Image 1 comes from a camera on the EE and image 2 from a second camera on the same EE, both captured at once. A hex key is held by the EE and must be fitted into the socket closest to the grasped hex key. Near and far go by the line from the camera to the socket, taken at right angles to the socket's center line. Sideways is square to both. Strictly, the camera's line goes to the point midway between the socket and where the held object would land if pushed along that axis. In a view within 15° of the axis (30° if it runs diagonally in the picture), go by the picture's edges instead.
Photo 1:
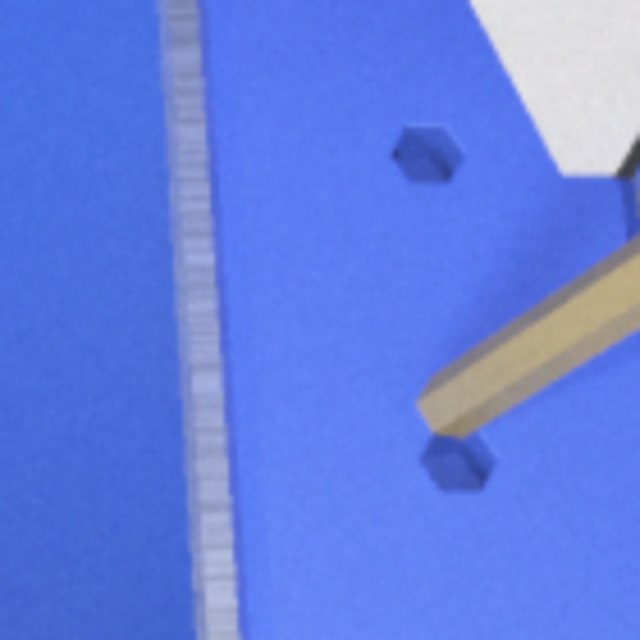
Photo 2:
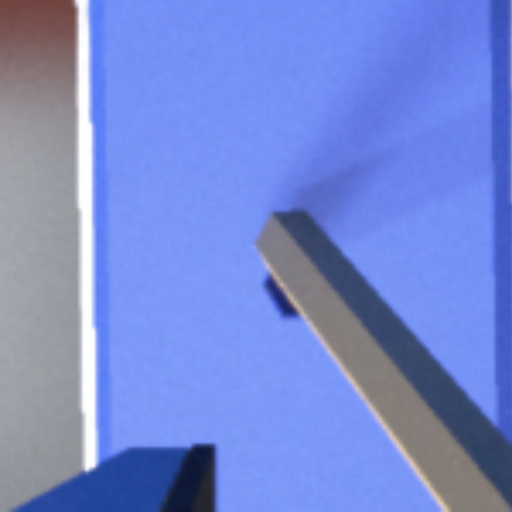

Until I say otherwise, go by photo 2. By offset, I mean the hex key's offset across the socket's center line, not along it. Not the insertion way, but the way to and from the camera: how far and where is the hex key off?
2.8 mm too close to the camera

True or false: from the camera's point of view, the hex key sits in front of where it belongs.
True

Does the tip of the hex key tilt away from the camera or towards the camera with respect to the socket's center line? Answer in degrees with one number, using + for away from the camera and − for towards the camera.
+7.6

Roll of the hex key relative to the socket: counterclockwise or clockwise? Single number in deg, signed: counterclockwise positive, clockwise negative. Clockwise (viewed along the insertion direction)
-1.5

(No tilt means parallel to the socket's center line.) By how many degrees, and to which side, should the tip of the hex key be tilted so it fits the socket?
18.6° to the right

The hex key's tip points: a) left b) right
a
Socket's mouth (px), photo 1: (459, 458)
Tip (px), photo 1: (444, 409)
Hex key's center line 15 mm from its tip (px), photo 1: (564, 330)
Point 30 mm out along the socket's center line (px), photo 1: (556, 287)
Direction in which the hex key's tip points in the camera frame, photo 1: [-0.34, 0.34, 0.88]
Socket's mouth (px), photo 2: (301, 283)
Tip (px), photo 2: (286, 239)
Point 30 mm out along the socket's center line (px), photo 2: (237, 470)
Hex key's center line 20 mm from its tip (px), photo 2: (363, 335)
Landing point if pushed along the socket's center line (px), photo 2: (288, 235)
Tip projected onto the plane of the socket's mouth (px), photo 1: (441, 413)

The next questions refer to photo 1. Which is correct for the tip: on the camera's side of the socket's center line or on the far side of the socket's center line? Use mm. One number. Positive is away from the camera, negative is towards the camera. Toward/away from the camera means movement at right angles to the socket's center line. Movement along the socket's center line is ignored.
+2.4

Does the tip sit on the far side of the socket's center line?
Yes
